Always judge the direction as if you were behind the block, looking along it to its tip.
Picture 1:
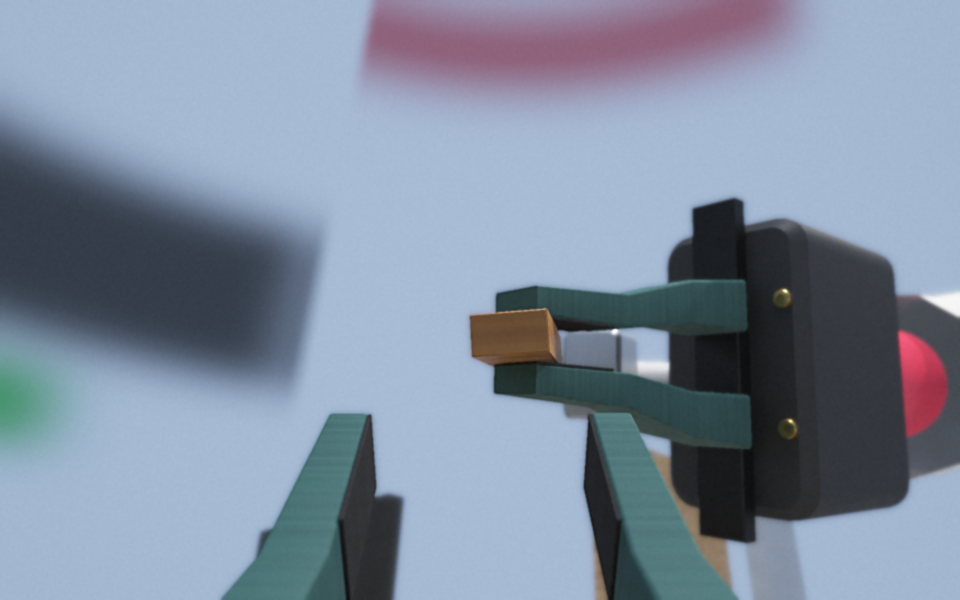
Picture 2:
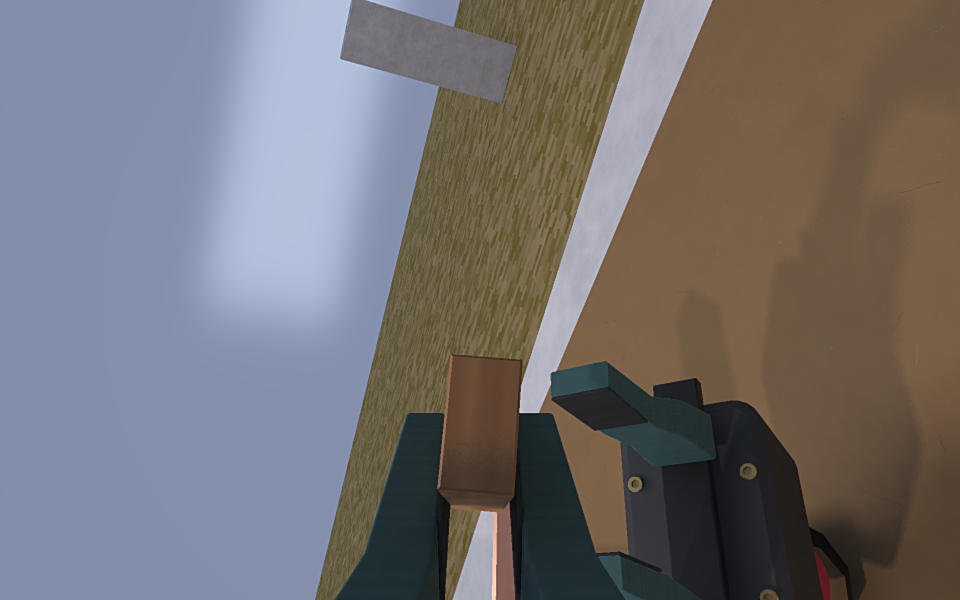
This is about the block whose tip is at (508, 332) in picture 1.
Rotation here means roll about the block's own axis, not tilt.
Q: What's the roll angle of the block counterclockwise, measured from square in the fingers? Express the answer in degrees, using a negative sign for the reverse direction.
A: -4.6

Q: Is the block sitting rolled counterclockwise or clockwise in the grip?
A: Clockwise
